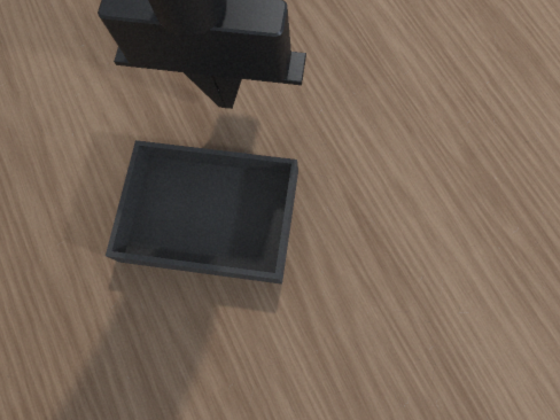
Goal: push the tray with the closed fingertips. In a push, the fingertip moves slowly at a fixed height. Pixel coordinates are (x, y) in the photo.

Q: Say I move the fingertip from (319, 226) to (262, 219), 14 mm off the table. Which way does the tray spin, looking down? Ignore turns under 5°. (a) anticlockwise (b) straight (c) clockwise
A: b
